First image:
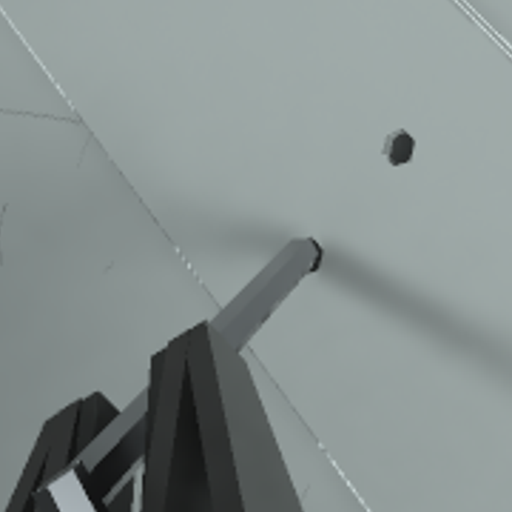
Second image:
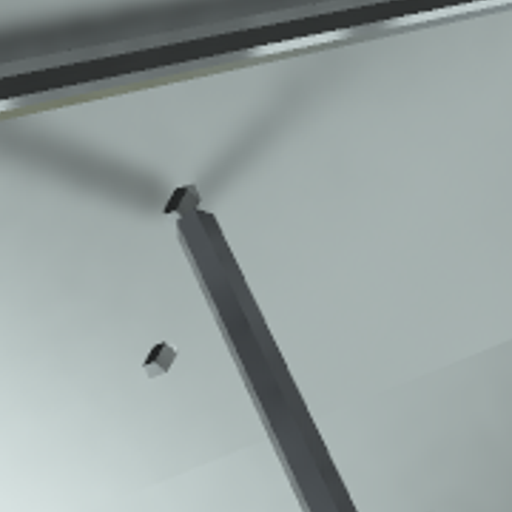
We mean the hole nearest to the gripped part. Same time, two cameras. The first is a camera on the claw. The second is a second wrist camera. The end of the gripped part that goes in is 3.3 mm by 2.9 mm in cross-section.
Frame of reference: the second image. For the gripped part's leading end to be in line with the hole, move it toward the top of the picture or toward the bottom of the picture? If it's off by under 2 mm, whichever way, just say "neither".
neither
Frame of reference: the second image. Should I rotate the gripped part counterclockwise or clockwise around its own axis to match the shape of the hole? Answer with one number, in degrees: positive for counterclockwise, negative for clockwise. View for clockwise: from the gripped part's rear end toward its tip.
17
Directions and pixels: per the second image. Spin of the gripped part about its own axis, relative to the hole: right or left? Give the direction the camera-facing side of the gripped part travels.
right
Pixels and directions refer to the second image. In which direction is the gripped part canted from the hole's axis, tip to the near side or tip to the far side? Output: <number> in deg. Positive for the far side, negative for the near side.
19
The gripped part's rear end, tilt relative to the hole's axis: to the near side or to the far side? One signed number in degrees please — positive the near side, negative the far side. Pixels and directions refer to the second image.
19
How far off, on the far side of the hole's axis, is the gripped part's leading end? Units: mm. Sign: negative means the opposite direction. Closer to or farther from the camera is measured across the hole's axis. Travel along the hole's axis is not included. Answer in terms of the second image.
0.0
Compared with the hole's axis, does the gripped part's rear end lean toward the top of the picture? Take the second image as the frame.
no
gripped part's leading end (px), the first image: (302, 253)
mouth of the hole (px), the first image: (307, 255)
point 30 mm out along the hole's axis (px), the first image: (130, 218)
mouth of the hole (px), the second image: (182, 205)
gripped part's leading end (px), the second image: (195, 225)
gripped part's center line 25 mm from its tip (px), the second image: (296, 440)
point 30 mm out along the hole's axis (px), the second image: (466, 425)
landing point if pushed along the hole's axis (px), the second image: (177, 211)
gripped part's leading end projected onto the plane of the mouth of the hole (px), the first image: (312, 255)
